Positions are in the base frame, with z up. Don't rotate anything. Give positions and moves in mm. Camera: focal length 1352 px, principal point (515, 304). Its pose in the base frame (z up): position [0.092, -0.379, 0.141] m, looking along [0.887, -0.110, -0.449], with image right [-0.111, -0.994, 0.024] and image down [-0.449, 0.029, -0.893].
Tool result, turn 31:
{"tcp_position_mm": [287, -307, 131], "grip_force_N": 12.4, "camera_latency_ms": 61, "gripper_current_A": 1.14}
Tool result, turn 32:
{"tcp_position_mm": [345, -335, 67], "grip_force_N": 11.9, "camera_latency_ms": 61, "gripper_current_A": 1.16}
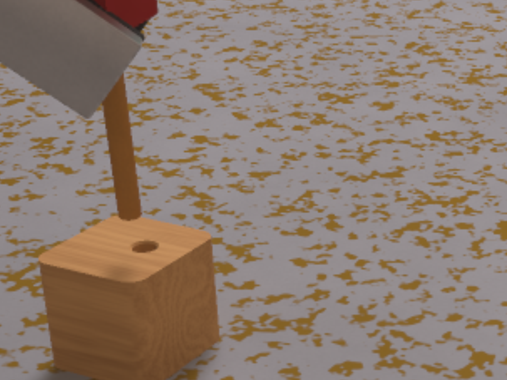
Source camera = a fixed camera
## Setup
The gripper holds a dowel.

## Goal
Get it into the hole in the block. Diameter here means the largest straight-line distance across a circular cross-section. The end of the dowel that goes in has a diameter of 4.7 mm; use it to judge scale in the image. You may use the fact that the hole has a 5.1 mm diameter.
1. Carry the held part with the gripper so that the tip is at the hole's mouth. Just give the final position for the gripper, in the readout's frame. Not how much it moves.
[348, -337, 58]

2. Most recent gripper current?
1.16 A

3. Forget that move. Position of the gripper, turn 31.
[287, -307, 131]
